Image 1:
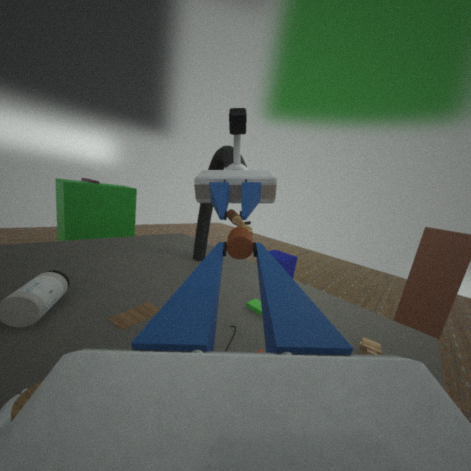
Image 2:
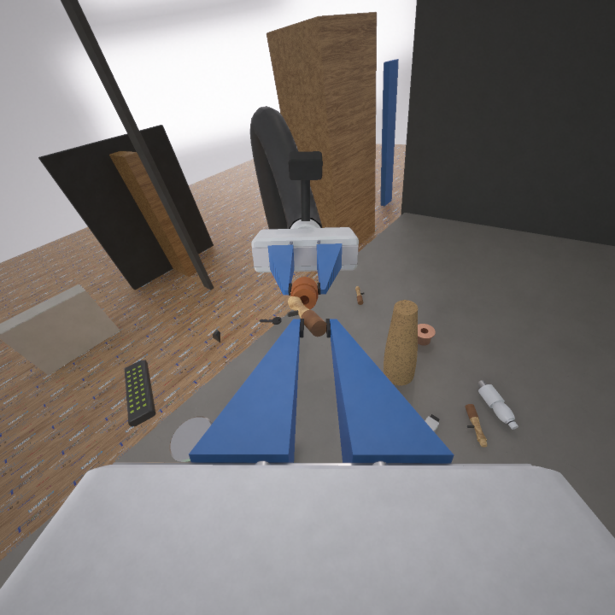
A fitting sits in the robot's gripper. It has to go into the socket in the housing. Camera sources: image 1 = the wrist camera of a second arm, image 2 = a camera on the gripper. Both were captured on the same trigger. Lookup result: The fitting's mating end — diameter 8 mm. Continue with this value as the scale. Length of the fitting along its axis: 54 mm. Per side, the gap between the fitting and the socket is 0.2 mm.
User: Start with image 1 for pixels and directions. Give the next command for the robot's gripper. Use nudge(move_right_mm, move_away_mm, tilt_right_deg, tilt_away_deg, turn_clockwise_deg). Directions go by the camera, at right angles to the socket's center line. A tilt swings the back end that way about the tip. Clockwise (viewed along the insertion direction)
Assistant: nudge(-10.2, 0.1, 22, 4, 0)
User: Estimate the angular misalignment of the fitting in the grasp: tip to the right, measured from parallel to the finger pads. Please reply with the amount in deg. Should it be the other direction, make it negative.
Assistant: 23
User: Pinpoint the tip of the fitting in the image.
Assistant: (250, 234)
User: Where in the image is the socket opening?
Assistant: (239, 235)
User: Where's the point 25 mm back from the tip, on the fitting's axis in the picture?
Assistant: (240, 224)
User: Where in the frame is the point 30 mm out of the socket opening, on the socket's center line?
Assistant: (239, 223)
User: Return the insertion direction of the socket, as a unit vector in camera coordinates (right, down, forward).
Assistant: [-0.01, 0.45, -0.89]
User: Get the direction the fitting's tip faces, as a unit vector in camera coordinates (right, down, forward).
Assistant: [0.37, 0.46, -0.81]
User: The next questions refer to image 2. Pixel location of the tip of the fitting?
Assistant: (291, 300)
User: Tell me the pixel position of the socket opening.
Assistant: (304, 300)
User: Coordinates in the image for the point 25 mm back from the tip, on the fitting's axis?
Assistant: (303, 311)
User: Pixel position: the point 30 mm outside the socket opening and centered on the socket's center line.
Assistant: (303, 317)
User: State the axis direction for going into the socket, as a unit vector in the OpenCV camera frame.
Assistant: [0.00, -0.45, 0.89]
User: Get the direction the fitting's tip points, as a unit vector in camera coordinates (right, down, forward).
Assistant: [-0.38, -0.37, 0.85]
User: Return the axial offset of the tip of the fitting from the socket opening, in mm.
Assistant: 1.4
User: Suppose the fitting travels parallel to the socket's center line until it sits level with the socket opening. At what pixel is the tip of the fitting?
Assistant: (292, 299)
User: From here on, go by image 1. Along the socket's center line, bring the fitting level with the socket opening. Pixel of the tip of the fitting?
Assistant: (250, 235)
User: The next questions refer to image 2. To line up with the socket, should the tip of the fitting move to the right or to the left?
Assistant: Right
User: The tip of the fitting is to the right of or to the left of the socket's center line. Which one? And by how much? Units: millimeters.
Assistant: 10.2 mm left
